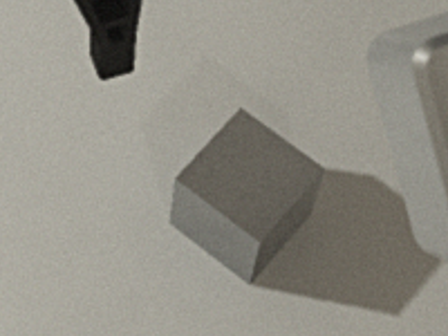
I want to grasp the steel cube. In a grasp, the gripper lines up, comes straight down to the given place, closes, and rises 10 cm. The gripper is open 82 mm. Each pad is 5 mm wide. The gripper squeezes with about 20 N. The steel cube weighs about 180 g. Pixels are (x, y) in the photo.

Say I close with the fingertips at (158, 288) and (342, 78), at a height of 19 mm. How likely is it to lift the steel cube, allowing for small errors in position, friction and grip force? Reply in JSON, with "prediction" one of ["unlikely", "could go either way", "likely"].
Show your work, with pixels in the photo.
Way in: clear.
The fingers overlap it by 9 mm from their tips.
Width at the pads: 28 mm
Once gripped, the pads press on it head-on.
Weight: about 180 g
Center of mass: (245, 196), 0 mm horizontally from the middle of where it's gripped
The pads can hold that.
Answer: {"prediction": "likely"}
